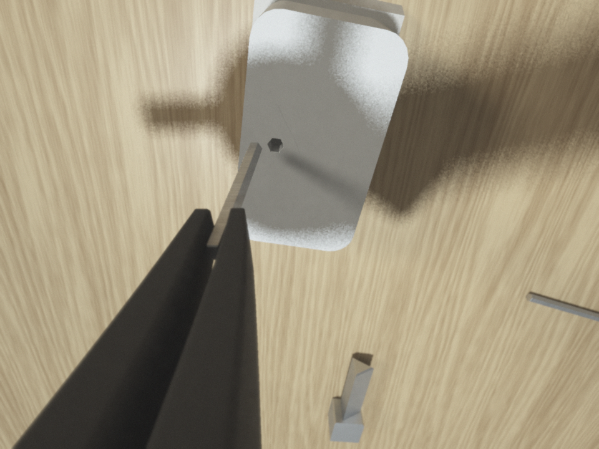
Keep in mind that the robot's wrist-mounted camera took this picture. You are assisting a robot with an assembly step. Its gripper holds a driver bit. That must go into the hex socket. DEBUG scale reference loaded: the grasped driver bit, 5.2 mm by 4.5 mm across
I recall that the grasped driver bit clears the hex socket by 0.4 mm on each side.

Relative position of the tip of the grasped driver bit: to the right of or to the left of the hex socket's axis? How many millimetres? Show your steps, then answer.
Tip at (255, 148), hex socket at (275, 145)
Gap along the axis ≈ 6.8 mm
Pushed straight in, it lands at (257, 140)
Its miss has a component of 19.2 px left
Scale that way ≈ 2.73 px/mm
Offset = 19.2 / 2.73 = 7.0 mm
So: 7.0 mm left

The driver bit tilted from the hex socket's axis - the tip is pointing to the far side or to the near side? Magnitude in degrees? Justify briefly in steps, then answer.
Tip at (255, 148)
50 mm back along its center line: (221, 233)
If it were straight, that would be at (233, 229)
The difference has a component of 7.4 px to the far side
At about 3.26 px/mm, that's 7.4 / 3.26 = 2.3 mm
Its back end leans asin(2.3 / 50) = 3° that way, so its tip points to the near side
So: 3 deg to the near side

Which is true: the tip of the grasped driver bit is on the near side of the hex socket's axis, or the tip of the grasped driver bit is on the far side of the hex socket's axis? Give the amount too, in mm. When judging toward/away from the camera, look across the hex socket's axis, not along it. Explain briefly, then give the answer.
Tip at (255, 148), hex socket at (275, 145)
Gap along the axis ≈ 6.8 mm
Pushed straight in, it lands at (257, 140)
Its miss has a component of 0.3 px to the near side
Scale that way ≈ 2.53 px/mm
Offset = 0.3 / 2.53 = 0.1 mm
So: 0.1 mm to the near side

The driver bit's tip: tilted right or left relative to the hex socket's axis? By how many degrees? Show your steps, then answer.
Tip at (255, 148)
50 mm back along its center line: (221, 233)
If it were straight, that would be at (233, 229)
The difference has a component of 11.0 px left
At about 4.14 px/mm, that's 11.0 / 4.14 = 2.7 mm
Its back end leans asin(2.7 / 50) = 3° that way, so its tip points right
So: 3 deg right

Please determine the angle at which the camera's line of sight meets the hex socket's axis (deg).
23

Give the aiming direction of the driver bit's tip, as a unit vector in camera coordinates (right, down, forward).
[0.07, -0.59, 0.80]
